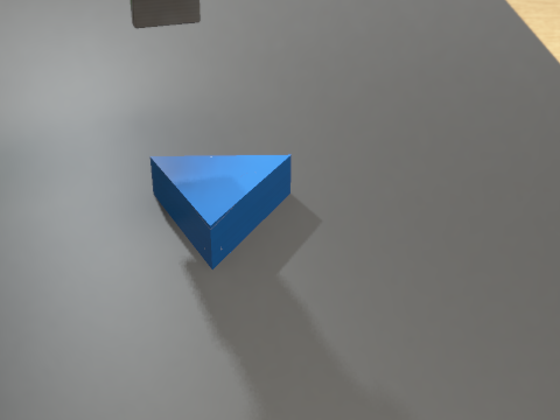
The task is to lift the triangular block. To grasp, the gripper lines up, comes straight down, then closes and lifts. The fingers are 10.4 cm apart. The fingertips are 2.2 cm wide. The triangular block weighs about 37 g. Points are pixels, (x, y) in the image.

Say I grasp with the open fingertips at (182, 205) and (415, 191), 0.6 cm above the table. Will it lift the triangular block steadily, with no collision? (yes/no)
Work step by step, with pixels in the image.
Way in: a finger hits the triangular block at (178, 167).
Answer: no
